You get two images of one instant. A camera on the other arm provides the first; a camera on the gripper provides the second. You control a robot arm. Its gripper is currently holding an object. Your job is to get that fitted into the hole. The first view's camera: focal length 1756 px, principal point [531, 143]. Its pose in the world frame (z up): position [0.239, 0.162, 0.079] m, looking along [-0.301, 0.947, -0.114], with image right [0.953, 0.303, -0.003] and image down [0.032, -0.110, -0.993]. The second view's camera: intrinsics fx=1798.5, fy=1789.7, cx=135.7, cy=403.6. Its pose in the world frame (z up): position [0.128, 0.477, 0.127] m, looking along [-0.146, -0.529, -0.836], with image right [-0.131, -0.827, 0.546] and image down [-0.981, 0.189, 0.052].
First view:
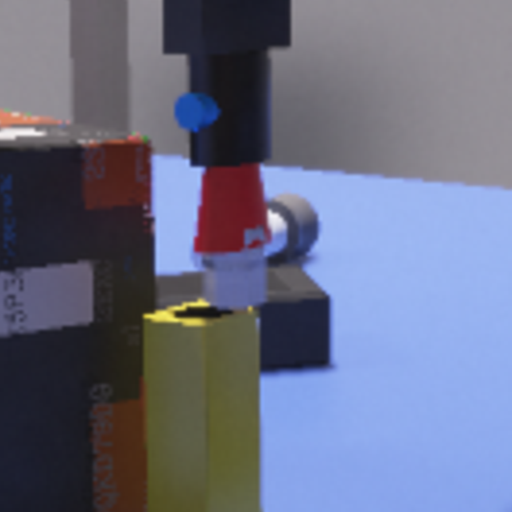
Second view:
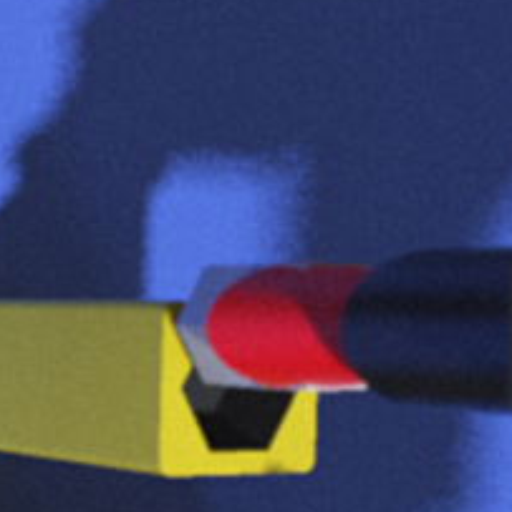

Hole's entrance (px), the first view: [201, 312]
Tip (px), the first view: [234, 302]
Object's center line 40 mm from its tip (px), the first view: [229, 44]
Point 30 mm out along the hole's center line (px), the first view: [196, 120]
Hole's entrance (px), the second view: [241, 388]
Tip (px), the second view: [229, 323]
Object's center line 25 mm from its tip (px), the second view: [477, 329]
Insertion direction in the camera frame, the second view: [-0.55, -0.05, 0.84]
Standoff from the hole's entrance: 2 mm
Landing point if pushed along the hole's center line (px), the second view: [216, 323]
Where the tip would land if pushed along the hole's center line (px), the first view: [235, 312]

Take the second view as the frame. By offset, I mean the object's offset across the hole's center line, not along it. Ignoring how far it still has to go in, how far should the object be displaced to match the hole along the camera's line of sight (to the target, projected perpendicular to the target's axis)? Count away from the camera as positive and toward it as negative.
+3 mm

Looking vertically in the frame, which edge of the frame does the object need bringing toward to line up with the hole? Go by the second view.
The bottom edge

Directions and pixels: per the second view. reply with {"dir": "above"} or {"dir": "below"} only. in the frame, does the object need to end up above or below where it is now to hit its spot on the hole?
{"dir": "below"}

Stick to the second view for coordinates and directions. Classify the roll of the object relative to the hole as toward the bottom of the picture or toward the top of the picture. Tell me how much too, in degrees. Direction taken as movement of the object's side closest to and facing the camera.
Down, 2 deg
